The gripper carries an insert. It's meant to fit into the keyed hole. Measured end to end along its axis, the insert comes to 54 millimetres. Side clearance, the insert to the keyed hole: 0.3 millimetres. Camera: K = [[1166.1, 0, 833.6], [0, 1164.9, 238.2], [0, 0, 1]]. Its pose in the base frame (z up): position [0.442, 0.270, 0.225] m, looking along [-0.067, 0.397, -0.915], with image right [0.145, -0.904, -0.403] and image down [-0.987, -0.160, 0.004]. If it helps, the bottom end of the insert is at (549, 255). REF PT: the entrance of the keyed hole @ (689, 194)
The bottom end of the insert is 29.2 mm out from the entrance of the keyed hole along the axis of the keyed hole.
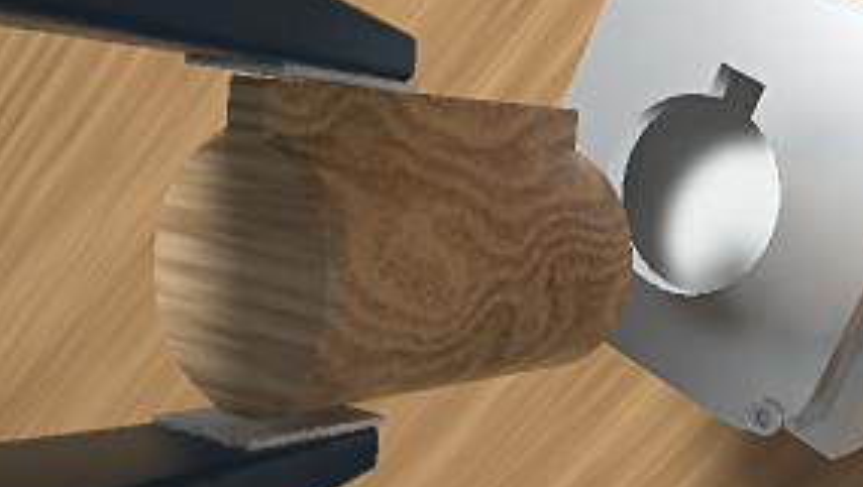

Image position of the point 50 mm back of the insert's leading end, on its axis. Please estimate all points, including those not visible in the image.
(263, 271)
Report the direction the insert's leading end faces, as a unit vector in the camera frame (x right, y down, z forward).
[0.48, -0.03, 0.87]
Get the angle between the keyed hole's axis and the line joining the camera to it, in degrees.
31°
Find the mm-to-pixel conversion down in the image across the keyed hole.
5.6
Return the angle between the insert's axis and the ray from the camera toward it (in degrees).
43°
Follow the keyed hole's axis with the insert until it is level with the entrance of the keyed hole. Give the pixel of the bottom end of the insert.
(649, 252)
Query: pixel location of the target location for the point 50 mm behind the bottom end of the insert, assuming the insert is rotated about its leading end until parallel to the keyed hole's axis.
(289, 262)
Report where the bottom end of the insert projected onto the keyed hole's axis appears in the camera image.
(593, 188)
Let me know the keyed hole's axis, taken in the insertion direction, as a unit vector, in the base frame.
[0.00, 0.00, -1.00]
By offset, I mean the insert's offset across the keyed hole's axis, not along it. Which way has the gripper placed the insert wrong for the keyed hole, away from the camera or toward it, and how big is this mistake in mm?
Away from the camera, 8.2 mm.
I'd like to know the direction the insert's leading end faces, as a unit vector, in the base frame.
[0.04, -0.09, -1.00]
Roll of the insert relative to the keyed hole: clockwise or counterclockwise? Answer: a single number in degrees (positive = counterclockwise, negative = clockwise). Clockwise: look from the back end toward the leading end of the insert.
+20
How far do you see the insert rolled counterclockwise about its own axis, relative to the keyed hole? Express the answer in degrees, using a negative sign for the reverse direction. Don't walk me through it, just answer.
+20
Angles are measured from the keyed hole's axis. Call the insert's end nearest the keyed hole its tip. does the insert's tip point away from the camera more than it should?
no
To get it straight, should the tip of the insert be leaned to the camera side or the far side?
Lean it 5° to the far side.
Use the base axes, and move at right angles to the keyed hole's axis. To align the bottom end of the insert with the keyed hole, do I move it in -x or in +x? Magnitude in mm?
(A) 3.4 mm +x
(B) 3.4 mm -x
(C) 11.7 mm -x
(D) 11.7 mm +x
D
